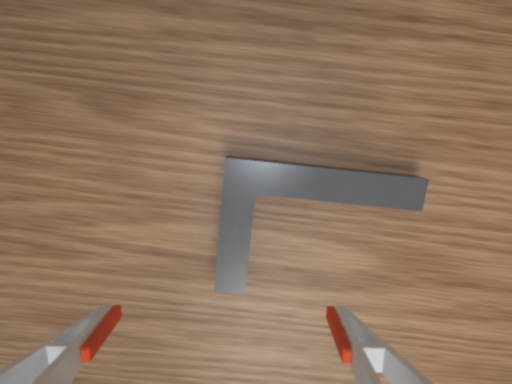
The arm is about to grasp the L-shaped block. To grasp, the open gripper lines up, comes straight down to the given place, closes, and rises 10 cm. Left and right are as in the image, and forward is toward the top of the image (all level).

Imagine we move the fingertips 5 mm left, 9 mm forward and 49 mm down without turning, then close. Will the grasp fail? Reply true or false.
false
